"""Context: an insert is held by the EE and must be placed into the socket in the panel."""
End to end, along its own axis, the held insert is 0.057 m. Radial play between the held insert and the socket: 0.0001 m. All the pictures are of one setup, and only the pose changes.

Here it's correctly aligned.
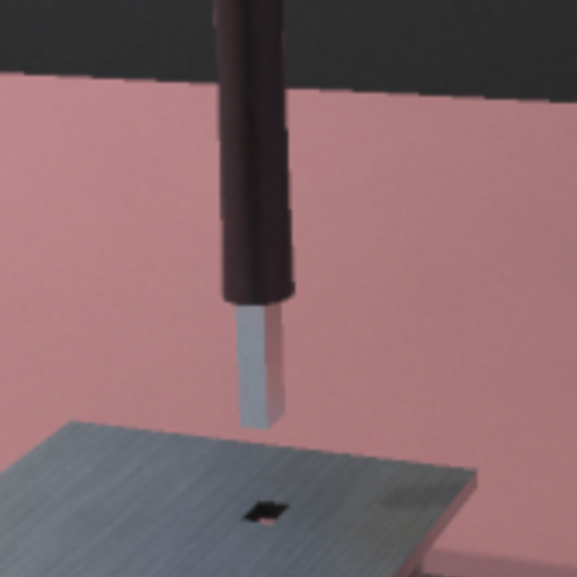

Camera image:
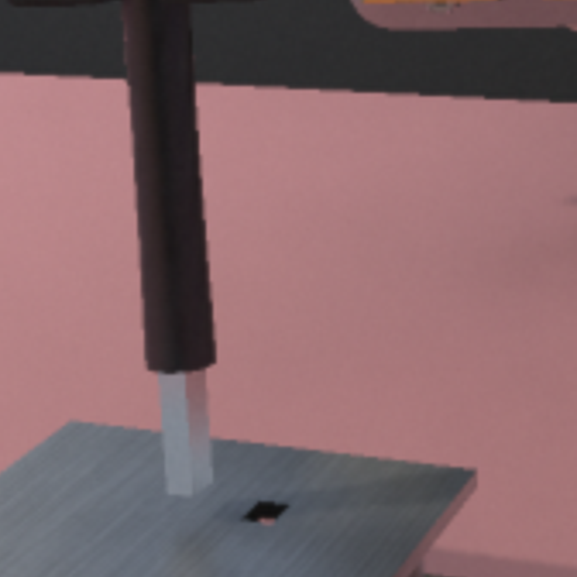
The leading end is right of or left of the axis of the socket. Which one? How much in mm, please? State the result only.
Left, 6.1 mm
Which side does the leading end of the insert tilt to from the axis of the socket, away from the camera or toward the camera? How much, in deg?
Toward, 4 degrees
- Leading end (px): [190, 488]
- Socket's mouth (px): [265, 512]
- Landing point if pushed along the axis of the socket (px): [191, 515]

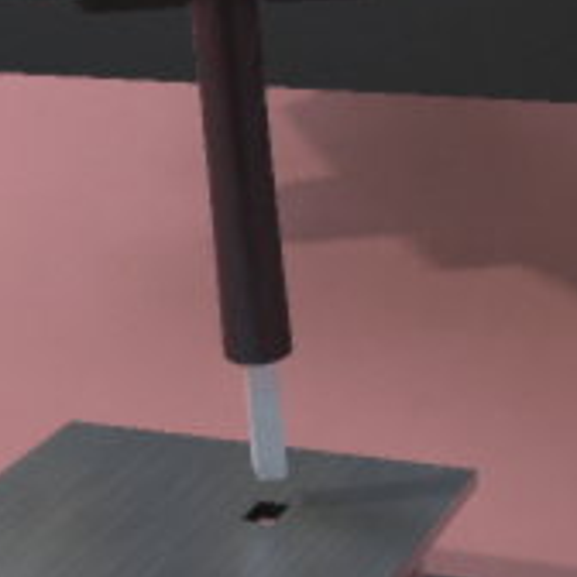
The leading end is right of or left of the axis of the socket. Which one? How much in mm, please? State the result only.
Right, 0.4 mm
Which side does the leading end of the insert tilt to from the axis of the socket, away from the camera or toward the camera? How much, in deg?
Away, 2 degrees
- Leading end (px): [269, 471]
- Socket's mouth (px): [265, 512]
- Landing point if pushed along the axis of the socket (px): [270, 502]

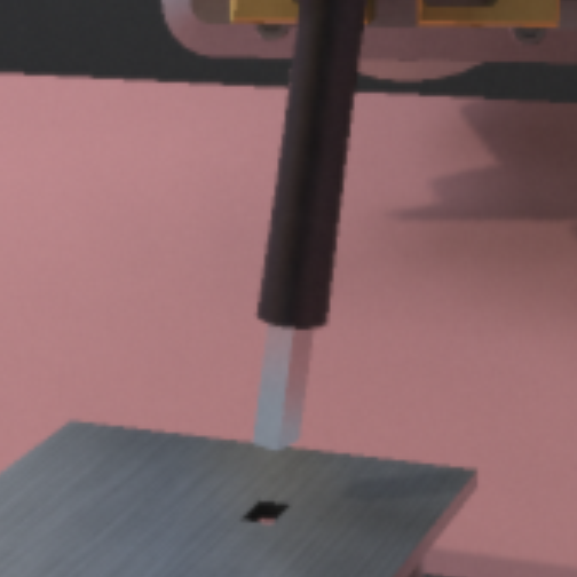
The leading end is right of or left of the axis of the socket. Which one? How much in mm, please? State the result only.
Right, 1.0 mm
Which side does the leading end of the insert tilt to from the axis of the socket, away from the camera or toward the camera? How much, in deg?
Toward, 3 degrees
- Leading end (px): [275, 442]
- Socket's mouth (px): [265, 512]
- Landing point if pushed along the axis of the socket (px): [277, 499]

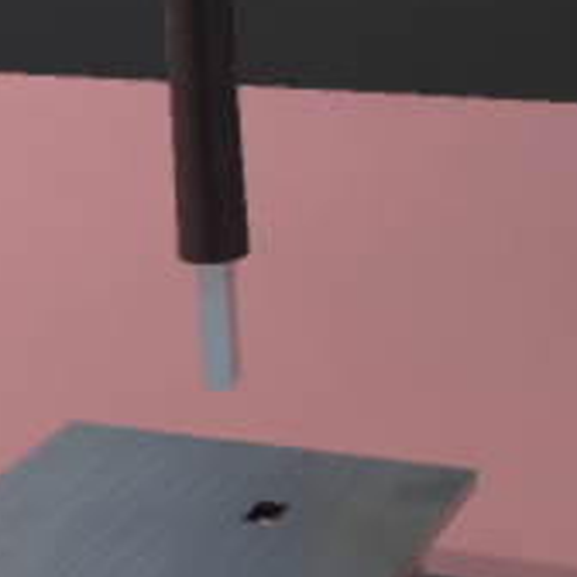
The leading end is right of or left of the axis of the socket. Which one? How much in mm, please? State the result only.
Left, 3.1 mm
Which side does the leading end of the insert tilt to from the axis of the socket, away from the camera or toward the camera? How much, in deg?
0 degrees
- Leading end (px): [222, 382]
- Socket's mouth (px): [265, 512]
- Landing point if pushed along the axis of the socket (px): [227, 512]

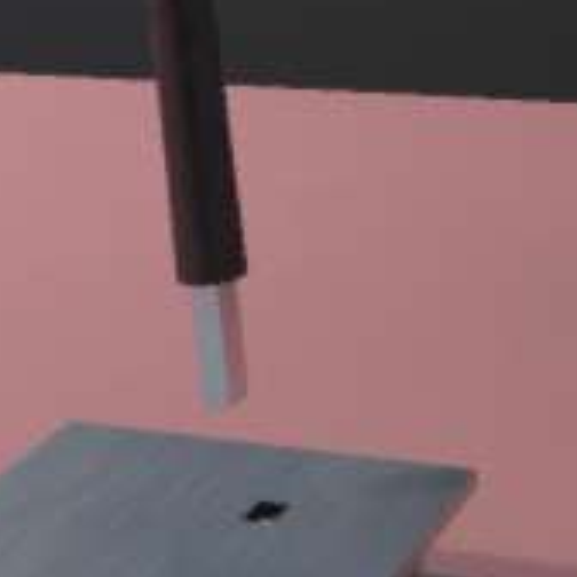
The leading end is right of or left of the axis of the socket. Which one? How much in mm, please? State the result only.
Left, 2.9 mm
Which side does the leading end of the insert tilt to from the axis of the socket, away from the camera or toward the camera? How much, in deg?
Toward, 2 degrees
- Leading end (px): [226, 401]
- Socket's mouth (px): [265, 512]
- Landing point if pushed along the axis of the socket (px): [230, 502]

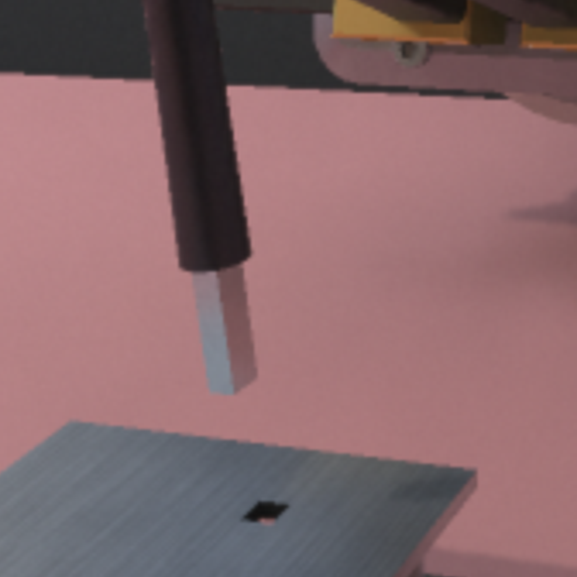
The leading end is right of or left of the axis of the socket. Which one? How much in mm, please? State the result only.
Left, 2.2 mm
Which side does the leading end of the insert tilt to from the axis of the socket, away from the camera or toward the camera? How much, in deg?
Away, 1 degree
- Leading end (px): [233, 385]
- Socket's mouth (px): [265, 512]
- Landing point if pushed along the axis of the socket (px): [238, 508]

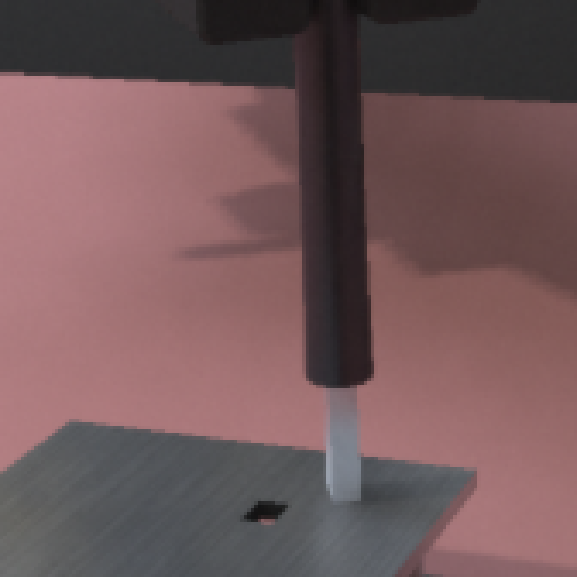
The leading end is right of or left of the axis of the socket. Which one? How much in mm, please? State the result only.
Right, 6.5 mm
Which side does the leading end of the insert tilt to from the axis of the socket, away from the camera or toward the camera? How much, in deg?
0 degrees
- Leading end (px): [344, 494]
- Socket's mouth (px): [265, 512]
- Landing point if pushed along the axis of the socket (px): [344, 496]
